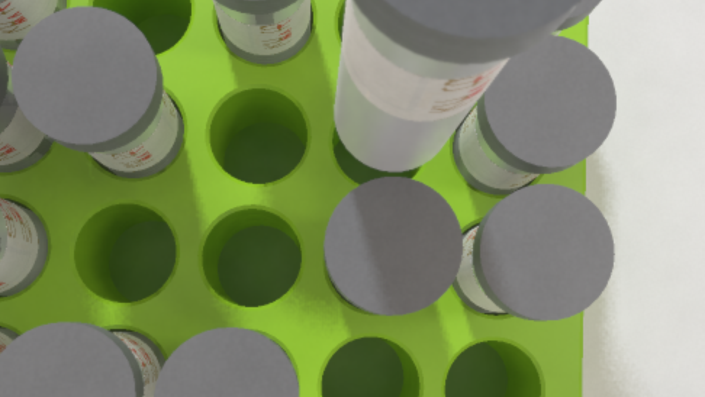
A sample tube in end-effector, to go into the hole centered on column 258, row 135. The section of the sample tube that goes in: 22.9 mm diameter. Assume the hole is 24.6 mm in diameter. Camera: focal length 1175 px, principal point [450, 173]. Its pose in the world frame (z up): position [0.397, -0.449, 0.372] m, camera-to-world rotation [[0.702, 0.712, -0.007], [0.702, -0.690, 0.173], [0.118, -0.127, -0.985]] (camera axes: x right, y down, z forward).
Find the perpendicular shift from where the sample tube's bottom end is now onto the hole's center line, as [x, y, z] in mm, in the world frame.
[-25.4, -15.5, 0.0]
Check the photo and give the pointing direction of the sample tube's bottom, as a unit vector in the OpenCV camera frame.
[-0.12, 0.13, 0.98]
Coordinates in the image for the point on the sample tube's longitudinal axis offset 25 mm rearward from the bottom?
[403, 88]
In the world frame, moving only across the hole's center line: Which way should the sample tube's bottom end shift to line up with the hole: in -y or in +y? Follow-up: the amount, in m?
0.016 m -y
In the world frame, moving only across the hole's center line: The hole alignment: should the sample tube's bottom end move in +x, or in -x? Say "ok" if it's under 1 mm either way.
-x
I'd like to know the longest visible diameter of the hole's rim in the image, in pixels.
99
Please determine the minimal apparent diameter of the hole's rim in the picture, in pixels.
95
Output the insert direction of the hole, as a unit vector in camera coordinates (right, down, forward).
[-0.12, 0.13, 0.98]
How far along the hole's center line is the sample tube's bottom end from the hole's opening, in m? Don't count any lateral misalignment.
Unclear when looking along the axis: roughly 0.055 to 0.086 m. A look from the side would help.
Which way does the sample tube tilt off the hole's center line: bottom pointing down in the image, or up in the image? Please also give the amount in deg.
0 degrees
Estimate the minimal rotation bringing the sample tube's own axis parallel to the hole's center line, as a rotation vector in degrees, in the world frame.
[0, 0, 0]
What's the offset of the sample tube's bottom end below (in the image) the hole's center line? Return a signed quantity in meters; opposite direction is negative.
0.007
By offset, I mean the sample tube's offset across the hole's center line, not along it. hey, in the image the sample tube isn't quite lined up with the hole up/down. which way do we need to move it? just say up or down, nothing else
up
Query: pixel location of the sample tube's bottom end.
[393, 113]
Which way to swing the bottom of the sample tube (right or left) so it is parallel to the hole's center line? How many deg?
0 degrees
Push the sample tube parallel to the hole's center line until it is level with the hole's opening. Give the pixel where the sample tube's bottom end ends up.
[373, 164]
